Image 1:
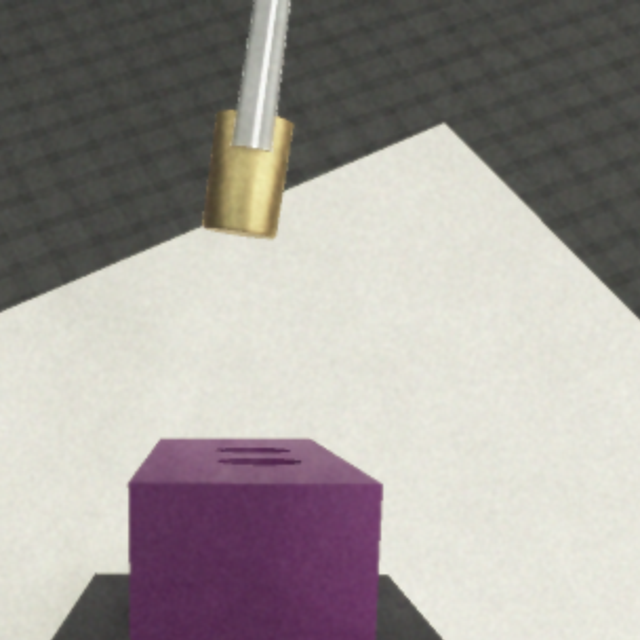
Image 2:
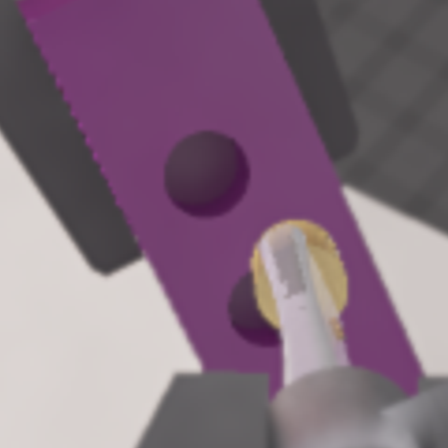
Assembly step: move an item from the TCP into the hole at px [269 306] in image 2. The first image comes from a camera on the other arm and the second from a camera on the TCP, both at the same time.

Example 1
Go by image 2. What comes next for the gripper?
Swing the item's rear end 9° to the right, pivoting on its tip. Move the item 2.0 mm to the right and 9.5 mm toward the bottom of the picture. Then push it straight in.
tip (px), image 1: [238, 233]
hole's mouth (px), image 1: [253, 450]
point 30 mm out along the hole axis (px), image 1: [258, 158]
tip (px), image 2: [295, 261]
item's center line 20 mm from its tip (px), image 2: [309, 321]
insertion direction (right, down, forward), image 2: [-0.19, -0.34, 0.92]
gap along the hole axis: 21.5 mm
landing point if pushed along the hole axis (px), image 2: [249, 212]
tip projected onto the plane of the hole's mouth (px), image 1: [235, 457]
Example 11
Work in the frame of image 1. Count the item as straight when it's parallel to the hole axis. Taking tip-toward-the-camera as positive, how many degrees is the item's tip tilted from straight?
-4 degrees
